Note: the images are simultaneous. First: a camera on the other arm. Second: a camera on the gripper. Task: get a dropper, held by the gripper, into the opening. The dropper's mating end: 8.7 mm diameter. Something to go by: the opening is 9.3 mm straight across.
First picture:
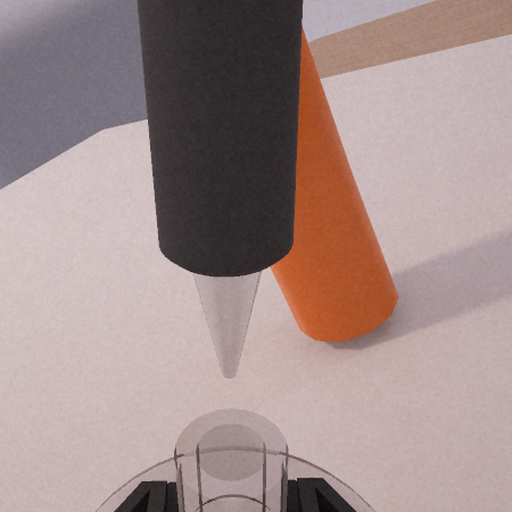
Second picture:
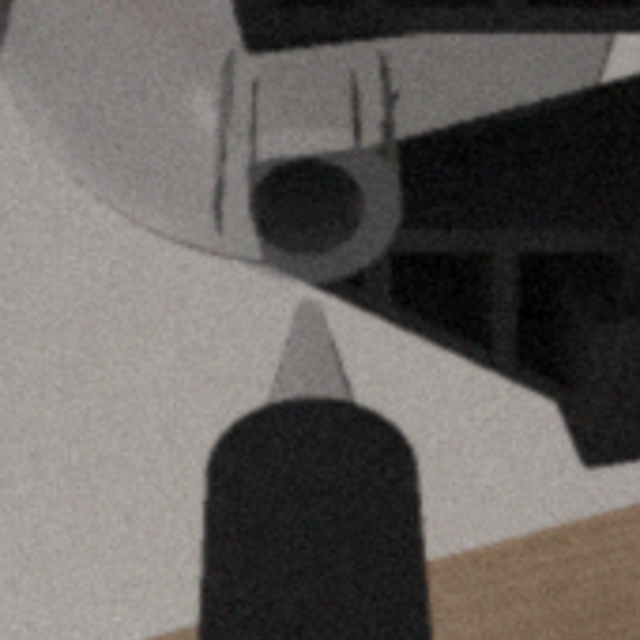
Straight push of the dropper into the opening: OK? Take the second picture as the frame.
Yes. It's lined up and straight, so guide it straight in.
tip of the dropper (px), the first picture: (229, 373)
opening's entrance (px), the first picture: (231, 450)
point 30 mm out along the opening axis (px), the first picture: (226, 250)
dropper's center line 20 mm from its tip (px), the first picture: (225, 224)
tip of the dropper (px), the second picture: (309, 308)
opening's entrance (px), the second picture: (307, 207)
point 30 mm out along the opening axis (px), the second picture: (312, 463)
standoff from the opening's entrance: 13 mm
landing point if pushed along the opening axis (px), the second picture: (307, 207)
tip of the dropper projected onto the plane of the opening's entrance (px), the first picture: (231, 450)
